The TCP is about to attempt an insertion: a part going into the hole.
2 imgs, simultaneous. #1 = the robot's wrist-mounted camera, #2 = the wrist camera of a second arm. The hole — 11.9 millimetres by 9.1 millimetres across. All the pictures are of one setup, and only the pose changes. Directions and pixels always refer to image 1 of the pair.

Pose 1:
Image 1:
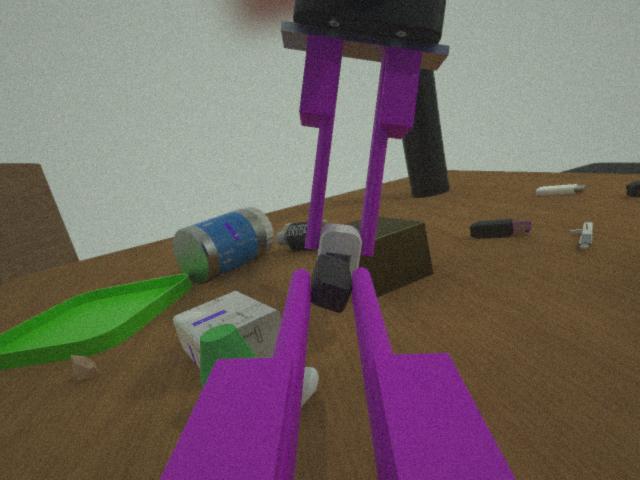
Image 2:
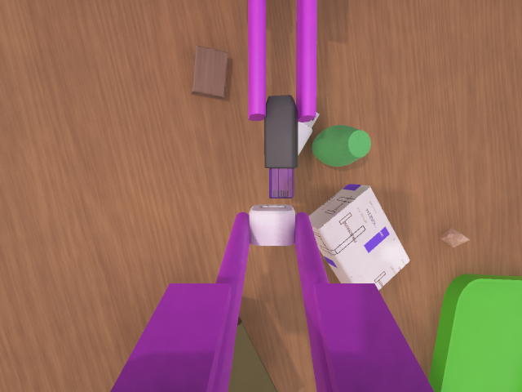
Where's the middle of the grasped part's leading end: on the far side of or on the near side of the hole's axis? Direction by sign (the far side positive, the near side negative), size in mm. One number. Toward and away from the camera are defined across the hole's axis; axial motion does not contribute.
-1.1
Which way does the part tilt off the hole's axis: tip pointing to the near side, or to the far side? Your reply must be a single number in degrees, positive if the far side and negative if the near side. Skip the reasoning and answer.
0

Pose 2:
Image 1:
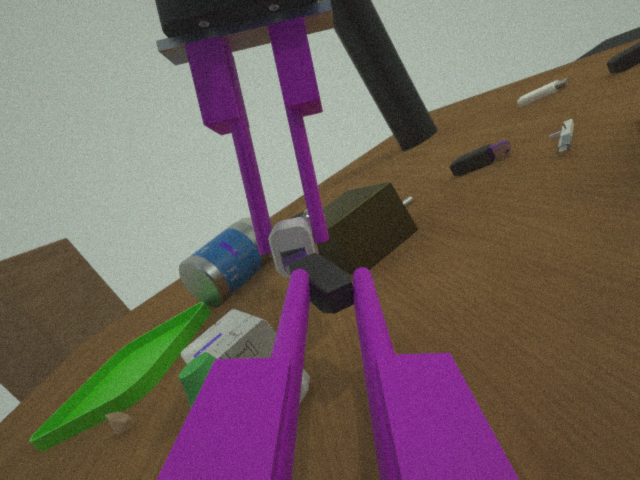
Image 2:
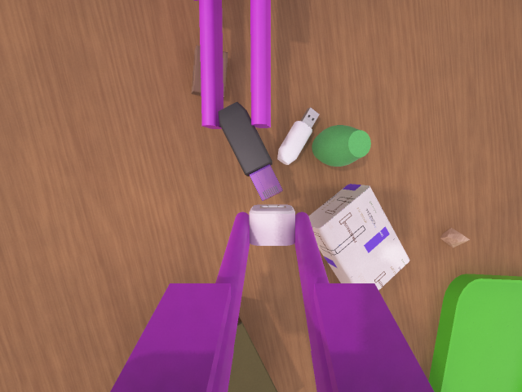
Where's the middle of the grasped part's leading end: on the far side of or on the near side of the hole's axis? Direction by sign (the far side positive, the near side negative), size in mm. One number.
-0.1

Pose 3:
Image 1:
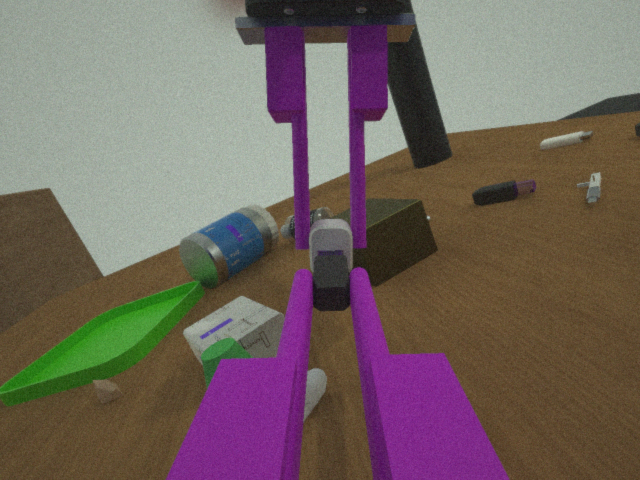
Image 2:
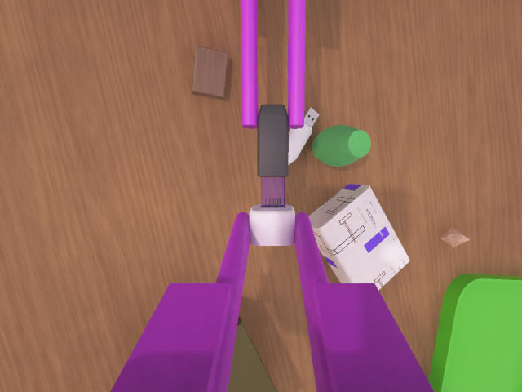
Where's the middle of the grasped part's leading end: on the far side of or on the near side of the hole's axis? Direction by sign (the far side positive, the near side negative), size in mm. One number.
0.0
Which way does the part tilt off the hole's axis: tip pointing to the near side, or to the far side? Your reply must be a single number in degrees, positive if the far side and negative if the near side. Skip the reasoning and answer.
0

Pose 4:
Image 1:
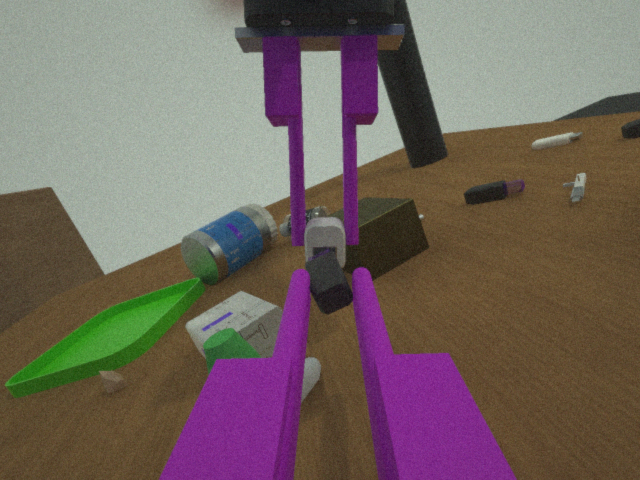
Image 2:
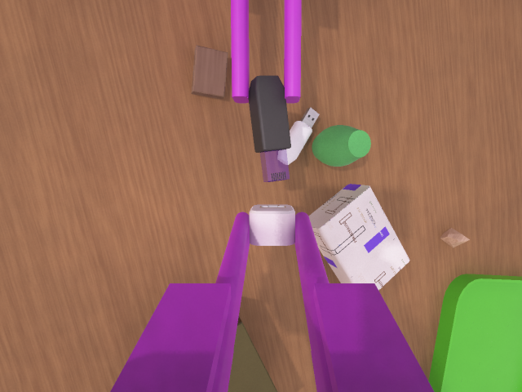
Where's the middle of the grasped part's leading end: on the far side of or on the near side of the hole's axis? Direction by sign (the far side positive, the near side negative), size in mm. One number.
-1.8
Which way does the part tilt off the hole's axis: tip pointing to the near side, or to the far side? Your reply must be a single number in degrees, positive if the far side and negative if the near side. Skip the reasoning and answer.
1

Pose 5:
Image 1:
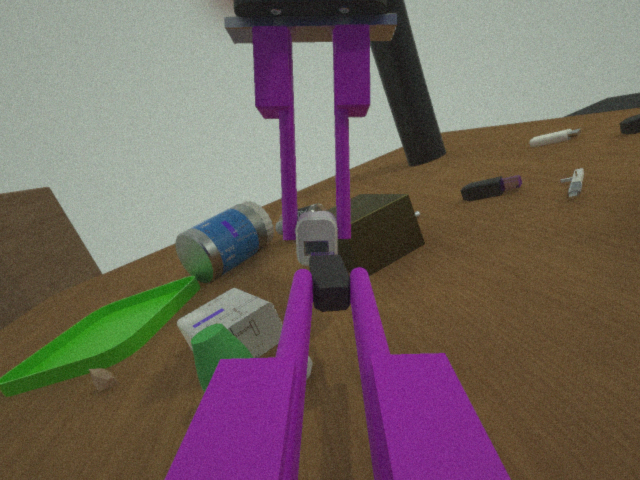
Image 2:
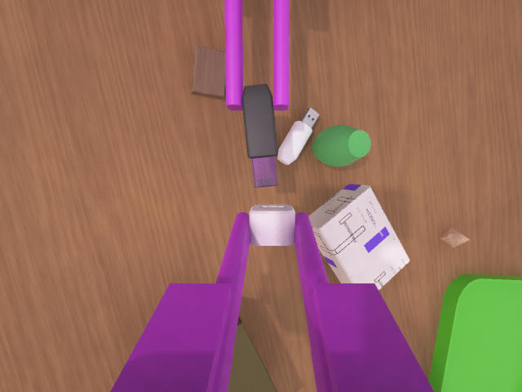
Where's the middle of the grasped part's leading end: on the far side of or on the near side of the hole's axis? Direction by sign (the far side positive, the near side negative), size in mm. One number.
1.9
